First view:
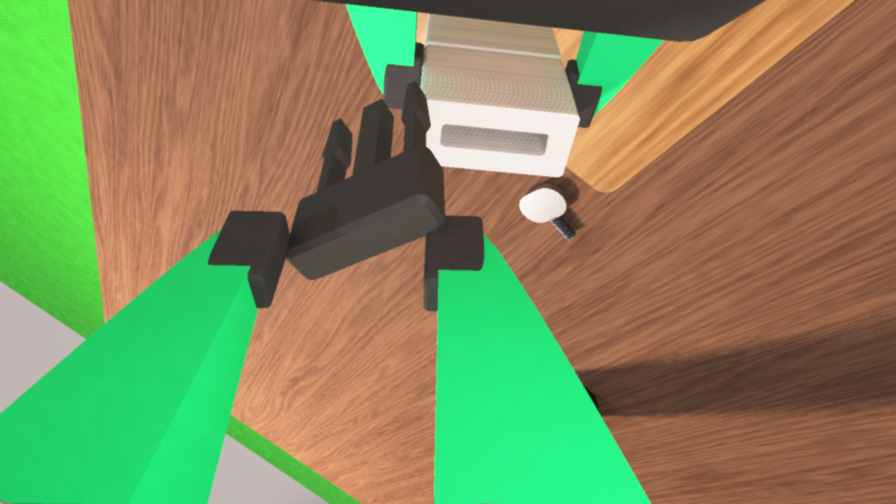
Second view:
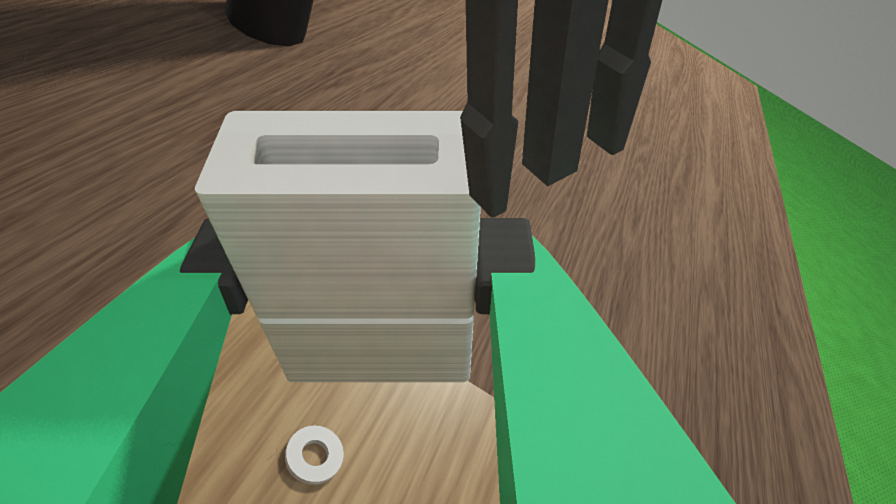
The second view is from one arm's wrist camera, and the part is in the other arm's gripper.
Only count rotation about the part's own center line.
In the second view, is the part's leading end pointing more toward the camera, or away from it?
Away

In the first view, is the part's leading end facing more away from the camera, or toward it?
Away

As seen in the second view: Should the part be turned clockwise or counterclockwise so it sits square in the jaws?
Clockwise
